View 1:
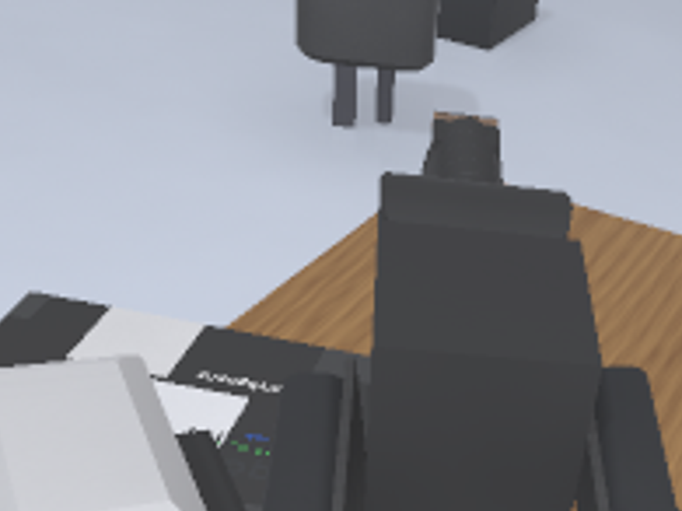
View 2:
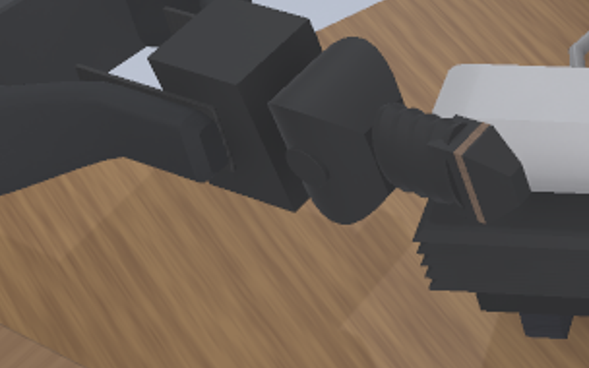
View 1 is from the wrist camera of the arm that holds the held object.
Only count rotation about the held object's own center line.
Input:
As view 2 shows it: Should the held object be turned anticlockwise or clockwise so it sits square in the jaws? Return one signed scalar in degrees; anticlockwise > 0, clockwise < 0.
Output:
-7

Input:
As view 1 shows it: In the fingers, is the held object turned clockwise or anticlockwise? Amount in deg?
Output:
clockwise, 7 degrees

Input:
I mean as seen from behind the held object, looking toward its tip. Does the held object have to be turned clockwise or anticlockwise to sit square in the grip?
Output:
anticlockwise

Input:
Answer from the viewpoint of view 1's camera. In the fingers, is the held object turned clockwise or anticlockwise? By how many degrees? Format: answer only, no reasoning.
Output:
clockwise, 7 degrees
